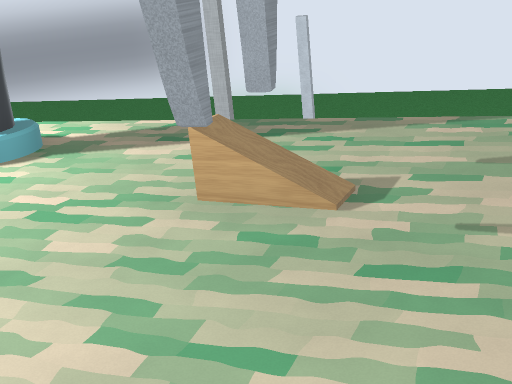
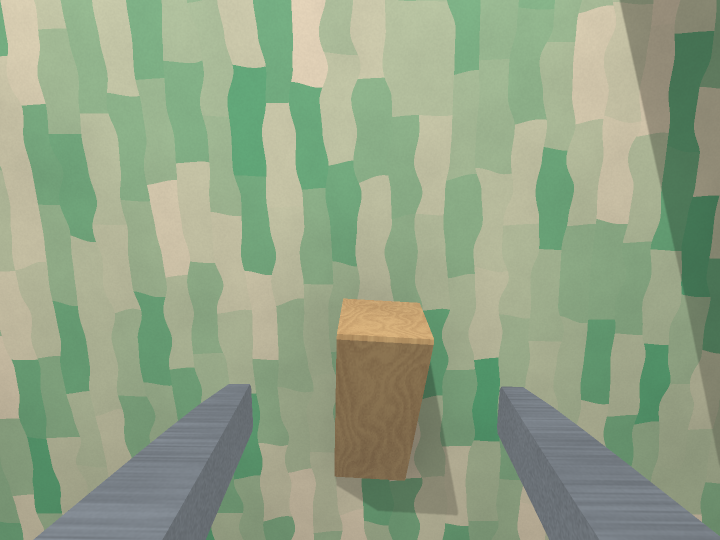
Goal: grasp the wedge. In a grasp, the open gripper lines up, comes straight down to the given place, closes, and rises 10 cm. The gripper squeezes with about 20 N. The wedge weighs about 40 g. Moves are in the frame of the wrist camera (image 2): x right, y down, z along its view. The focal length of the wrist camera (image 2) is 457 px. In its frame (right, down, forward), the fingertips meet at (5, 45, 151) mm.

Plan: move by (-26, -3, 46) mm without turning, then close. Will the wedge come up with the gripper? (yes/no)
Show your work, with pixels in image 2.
Open fingertips: (217, 366) and (405, 367)
Their height above the table: 7 mm
Way in: a finger hits the wedge at (425, 382).
Answer: no

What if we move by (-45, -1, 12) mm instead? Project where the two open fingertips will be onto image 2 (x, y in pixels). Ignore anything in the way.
(133, 392) and (360, 395)

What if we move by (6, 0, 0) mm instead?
(269, 405) and (516, 408)

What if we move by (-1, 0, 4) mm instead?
(251, 402) and (490, 404)

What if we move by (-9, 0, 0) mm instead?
(224, 405) and (470, 408)
